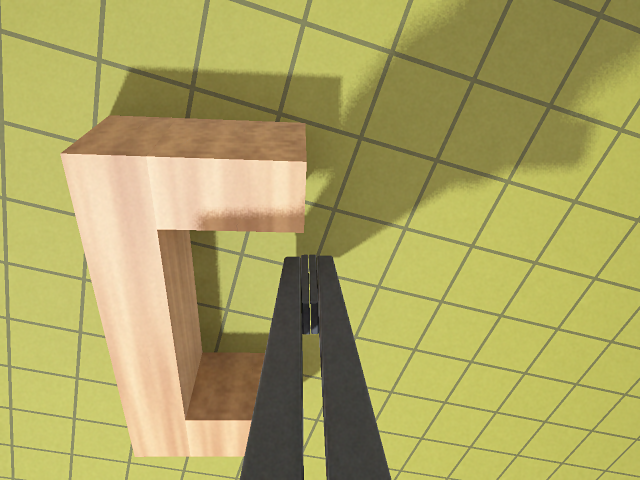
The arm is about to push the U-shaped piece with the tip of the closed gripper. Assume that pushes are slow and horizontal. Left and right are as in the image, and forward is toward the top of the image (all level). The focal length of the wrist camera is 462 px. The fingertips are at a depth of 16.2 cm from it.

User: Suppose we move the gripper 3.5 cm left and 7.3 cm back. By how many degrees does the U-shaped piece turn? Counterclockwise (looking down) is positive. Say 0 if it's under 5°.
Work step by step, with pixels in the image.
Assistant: The push goes from (308, 269) to (229, 412).
In the image, it goes mostly down.
The center of mass is at (189, 304). Projected to the push's height, it's at (193, 293).
The push's line passes right of the center of mass.
Pushing down, right of the center of mass, turns it clockwise.
Answer: -16
